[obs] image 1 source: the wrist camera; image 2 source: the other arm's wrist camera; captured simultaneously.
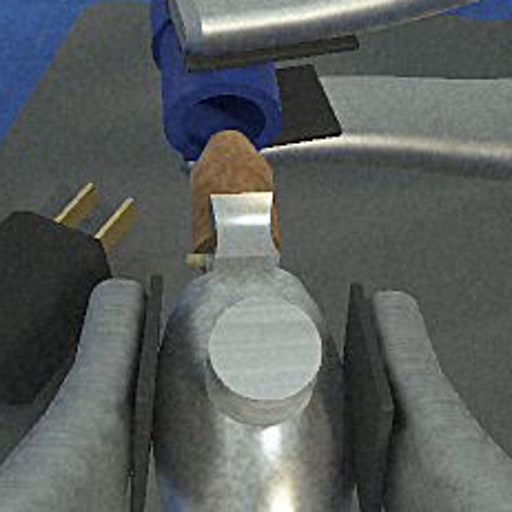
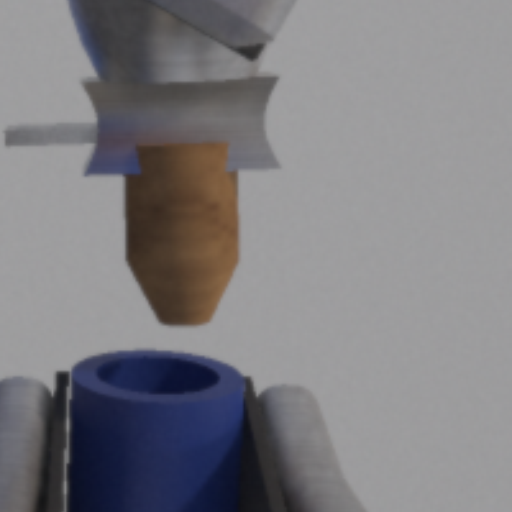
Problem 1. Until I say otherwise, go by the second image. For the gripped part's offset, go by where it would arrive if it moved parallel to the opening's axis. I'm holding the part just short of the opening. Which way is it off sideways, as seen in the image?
Right.
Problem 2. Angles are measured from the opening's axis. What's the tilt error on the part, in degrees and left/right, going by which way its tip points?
4.1° right
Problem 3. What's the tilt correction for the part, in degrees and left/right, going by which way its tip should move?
4.1° left
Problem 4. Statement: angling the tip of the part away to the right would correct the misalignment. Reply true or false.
false
